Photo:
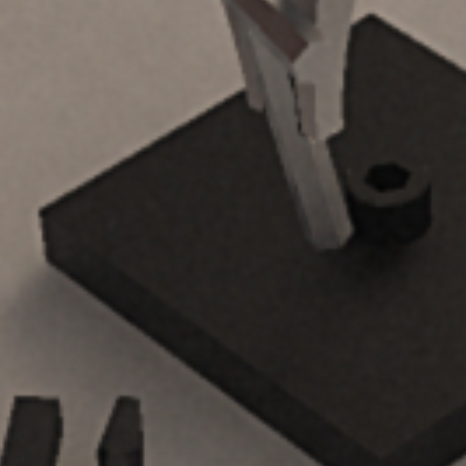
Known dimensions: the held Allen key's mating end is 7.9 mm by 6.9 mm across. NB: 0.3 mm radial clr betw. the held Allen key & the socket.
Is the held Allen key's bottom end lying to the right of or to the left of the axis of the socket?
left
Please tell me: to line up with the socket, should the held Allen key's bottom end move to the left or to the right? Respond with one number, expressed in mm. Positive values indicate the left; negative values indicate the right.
-10
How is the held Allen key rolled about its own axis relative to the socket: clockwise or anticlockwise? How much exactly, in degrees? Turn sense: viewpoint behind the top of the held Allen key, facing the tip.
Can't tell exactly from this view: probably between 31° clockwise and 3° clockwise. A closer look or another angle would help.
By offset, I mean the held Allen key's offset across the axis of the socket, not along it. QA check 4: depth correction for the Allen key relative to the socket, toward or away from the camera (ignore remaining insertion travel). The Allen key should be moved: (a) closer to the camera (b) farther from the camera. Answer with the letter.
b
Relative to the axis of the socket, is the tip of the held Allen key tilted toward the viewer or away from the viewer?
away
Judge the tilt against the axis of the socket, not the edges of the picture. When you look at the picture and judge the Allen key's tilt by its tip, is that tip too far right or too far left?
The tip is too far right.
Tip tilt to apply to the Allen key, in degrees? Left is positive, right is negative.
+9°
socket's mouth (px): (387, 177)
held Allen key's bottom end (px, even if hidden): (329, 236)
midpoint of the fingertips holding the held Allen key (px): (295, 120)
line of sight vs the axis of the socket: 50°
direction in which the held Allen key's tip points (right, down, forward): [0.23, 0.72, 0.65]
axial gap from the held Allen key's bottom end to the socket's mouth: 2 mm
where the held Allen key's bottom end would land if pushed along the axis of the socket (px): (330, 247)
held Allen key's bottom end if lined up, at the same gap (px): (386, 166)
